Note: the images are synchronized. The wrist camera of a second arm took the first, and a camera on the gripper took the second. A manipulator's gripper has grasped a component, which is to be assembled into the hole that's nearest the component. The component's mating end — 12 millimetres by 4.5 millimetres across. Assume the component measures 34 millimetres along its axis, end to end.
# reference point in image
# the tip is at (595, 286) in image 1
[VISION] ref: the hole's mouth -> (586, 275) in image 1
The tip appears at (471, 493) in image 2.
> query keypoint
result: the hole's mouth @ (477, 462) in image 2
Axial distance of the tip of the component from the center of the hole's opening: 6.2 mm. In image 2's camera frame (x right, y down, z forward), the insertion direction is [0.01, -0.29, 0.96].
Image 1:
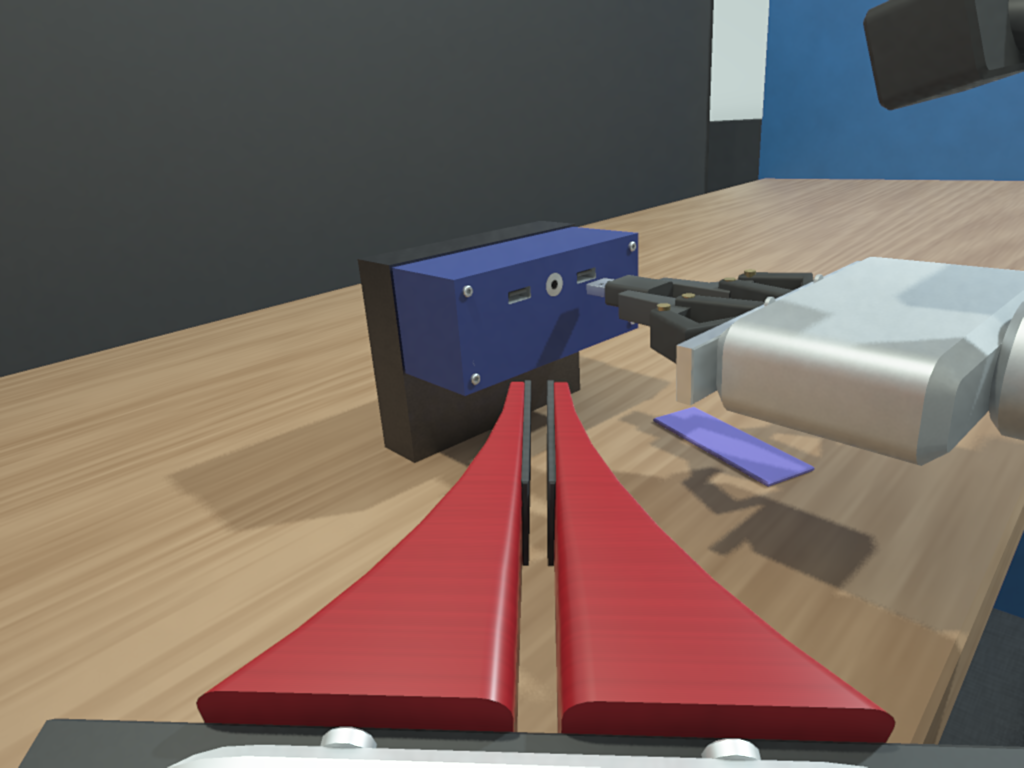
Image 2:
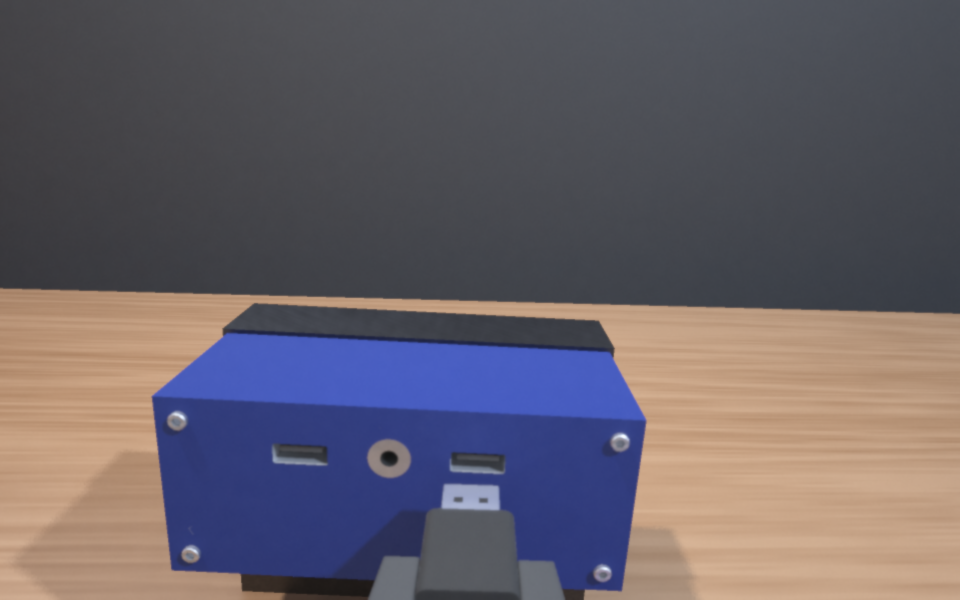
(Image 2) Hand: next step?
Move the component 1 mm to the right and 4 mm nearer to the camera. Then push it straight in.
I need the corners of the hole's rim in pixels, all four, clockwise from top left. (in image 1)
(576, 272), (595, 267), (595, 278), (577, 283)
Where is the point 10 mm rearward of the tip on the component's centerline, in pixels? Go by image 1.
(613, 289)
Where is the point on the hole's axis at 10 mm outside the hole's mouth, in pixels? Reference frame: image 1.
(603, 278)
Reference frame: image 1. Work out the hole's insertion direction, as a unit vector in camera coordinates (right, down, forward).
[-0.67, -0.22, 0.71]
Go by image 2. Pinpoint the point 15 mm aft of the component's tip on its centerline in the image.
(469, 538)
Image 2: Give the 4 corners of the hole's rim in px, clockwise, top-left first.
(451, 451), (505, 454), (504, 473), (450, 471)
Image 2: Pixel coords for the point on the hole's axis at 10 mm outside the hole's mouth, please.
(477, 488)
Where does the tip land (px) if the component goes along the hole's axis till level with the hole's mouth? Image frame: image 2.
(471, 477)
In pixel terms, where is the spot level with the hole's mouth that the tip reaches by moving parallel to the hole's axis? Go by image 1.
(584, 284)
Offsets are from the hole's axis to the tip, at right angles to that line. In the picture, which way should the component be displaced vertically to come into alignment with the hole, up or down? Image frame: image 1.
Up
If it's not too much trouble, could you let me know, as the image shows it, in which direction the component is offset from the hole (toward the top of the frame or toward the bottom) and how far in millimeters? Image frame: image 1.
Toward the bottom of the frame, 4 mm
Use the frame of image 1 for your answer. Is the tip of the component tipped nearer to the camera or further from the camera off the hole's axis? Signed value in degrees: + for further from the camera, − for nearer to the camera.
0.0
